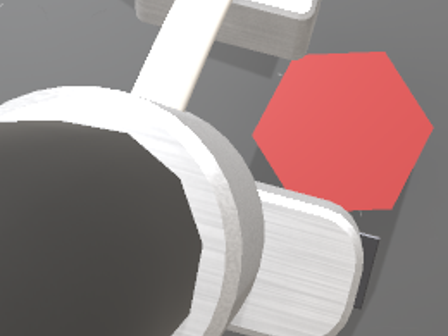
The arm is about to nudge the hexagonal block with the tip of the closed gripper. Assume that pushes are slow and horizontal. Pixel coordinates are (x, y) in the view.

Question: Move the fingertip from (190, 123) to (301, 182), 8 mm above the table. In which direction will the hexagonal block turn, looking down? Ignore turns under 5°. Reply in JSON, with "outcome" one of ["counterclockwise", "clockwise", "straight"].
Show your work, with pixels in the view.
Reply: In the view, it goes mostly right.
The center of mass is at (342, 132).
The push's line passes below the center of mass.
Pushing right, below the center of mass, turns it counterclockwise.
Answer: {"outcome": "counterclockwise"}
